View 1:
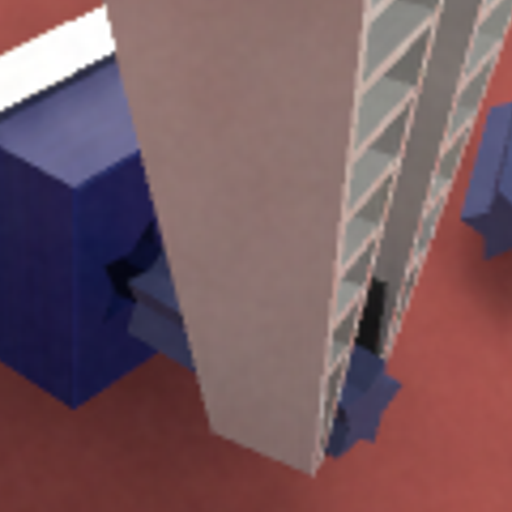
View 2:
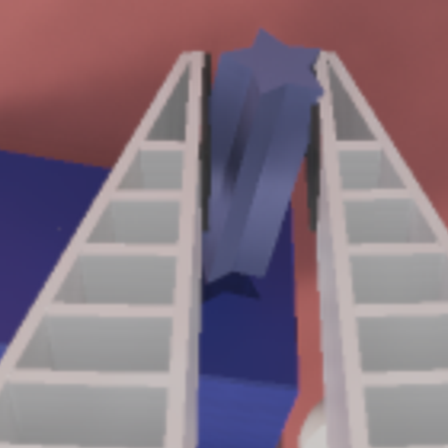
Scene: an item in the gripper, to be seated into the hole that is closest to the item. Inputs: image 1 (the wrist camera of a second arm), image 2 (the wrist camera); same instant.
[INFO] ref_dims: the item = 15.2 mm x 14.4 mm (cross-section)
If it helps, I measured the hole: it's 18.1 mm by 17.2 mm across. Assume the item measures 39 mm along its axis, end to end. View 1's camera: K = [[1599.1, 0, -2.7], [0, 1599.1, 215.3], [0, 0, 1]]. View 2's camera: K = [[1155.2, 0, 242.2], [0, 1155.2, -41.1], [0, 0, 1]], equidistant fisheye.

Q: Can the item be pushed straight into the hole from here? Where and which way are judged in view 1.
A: Yes. It's lined up and straight, so guide it straight in.
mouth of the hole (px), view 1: (137, 273)
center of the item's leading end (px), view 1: (156, 287)
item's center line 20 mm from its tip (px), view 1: (260, 348)
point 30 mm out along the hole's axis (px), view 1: (293, 364)
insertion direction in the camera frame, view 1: [-0.69, -0.41, 0.60]
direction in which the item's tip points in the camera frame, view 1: [-0.69, -0.41, 0.60]
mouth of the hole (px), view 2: (214, 267)
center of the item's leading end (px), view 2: (223, 250)
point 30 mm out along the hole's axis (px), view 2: (254, 132)
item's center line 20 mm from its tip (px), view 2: (249, 160)
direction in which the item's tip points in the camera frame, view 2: [-0.20, 0.82, 0.53]
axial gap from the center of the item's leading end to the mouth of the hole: 4.4 mm
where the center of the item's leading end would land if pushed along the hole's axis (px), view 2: (218, 268)
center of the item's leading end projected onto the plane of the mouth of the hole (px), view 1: (134, 275)
